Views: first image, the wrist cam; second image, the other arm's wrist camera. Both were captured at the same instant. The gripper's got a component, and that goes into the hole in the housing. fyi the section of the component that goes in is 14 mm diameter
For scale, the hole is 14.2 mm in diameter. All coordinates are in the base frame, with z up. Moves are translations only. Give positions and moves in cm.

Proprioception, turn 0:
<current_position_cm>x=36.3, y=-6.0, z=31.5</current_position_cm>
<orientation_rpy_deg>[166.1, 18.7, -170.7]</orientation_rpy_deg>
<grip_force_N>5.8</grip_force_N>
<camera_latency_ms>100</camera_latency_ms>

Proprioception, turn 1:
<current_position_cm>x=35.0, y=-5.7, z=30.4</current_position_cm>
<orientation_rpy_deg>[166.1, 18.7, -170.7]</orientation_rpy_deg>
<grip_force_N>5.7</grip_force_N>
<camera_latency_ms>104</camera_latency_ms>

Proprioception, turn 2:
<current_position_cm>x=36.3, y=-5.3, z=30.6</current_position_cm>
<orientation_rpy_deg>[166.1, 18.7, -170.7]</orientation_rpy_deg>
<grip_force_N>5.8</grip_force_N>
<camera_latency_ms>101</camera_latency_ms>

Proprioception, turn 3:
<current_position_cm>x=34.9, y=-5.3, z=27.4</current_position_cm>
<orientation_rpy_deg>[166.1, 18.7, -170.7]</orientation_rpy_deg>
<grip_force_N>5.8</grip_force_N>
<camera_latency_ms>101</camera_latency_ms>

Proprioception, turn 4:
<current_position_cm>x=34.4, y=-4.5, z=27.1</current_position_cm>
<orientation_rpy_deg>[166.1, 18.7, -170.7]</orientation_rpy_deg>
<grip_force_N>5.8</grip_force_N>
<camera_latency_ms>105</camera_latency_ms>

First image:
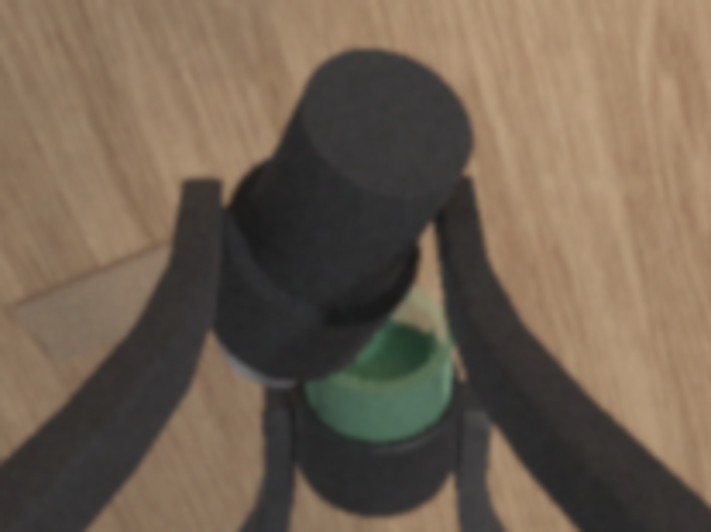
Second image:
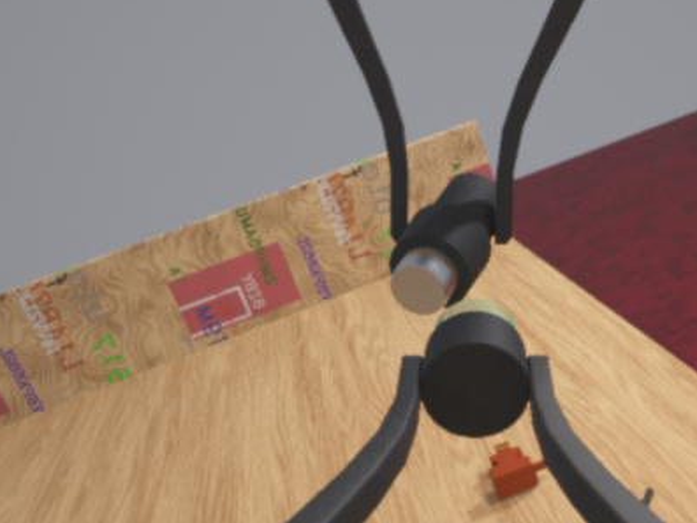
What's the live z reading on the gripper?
27.1
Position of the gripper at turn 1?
x=35.0, y=-5.7, z=30.4
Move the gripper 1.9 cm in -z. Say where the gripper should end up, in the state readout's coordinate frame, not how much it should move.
x=34.4, y=-4.5, z=25.2
